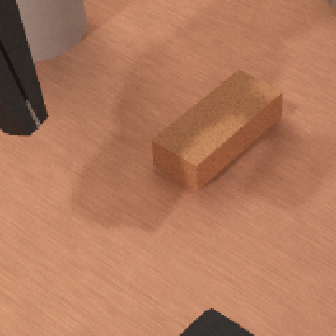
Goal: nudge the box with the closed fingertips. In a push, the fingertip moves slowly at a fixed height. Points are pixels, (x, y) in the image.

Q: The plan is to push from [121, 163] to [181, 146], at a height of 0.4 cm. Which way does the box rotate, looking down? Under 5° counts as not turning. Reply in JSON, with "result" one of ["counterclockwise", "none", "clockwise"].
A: {"result": "counterclockwise"}
